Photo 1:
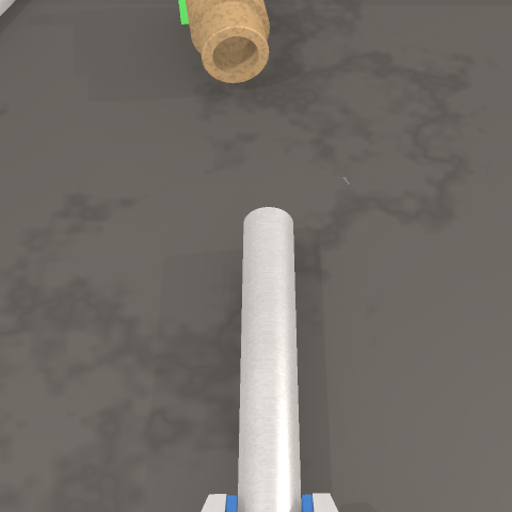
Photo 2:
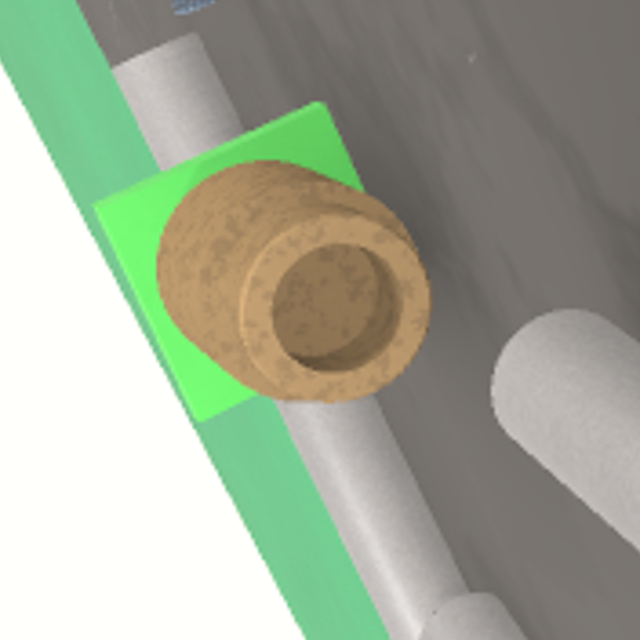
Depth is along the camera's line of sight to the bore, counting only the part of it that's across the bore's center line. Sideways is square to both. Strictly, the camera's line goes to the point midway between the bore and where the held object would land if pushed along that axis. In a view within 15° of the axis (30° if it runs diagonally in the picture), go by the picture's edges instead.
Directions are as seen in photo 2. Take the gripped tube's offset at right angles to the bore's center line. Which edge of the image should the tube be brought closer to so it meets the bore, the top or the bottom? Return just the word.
bottom

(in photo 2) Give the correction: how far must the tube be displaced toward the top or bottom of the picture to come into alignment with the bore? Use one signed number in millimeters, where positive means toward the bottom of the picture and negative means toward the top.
+4.5 mm

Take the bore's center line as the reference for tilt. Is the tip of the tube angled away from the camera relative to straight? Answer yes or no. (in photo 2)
no

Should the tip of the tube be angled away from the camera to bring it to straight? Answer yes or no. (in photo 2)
yes

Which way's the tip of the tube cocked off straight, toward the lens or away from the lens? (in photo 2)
Toward

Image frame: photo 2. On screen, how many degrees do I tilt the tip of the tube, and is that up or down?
4°, down

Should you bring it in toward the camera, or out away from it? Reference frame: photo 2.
In toward the camera

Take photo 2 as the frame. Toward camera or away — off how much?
2.8 mm away from the camera.

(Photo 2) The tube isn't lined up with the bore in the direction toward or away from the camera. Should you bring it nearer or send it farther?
Nearer
